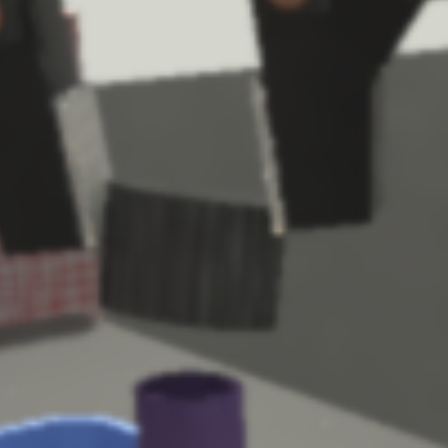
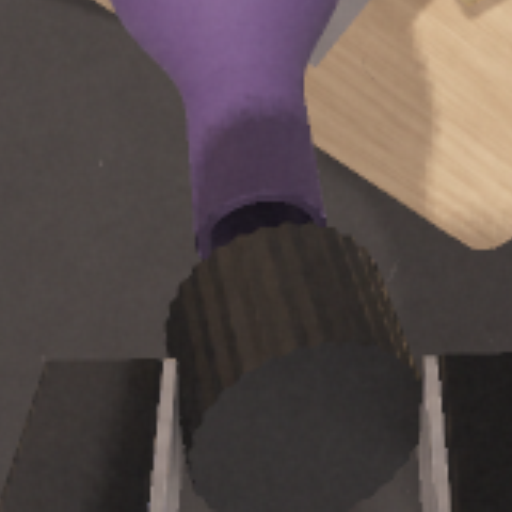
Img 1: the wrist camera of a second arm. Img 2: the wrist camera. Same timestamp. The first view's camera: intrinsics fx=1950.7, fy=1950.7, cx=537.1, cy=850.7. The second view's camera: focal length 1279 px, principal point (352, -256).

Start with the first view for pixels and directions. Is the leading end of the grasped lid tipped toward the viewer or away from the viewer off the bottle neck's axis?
Toward
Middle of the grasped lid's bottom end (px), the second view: (275, 311)
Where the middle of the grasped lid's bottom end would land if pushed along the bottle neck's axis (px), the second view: (265, 237)
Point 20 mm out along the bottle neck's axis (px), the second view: (287, 441)
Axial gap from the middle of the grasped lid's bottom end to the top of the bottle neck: 8.0 mm
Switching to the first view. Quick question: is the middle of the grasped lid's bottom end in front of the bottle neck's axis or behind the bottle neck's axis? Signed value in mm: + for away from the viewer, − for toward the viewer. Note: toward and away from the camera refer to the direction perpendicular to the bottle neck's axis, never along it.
-0.1
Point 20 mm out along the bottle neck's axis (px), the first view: (178, 207)
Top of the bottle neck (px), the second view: (262, 237)
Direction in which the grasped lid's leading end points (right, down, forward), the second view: [-0.27, -0.36, 0.89]
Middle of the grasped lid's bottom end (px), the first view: (187, 315)
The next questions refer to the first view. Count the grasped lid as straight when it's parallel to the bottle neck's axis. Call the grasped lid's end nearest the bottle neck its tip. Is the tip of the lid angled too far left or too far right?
Too far left
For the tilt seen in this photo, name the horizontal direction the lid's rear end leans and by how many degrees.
Right, 8°
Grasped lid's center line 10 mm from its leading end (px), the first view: (195, 224)
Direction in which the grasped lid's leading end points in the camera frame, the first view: [-0.14, 0.92, 0.35]
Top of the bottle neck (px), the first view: (188, 385)
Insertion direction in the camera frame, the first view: [-0.03, 0.87, 0.50]
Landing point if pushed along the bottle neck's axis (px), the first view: (191, 385)
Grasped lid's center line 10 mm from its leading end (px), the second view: (300, 402)
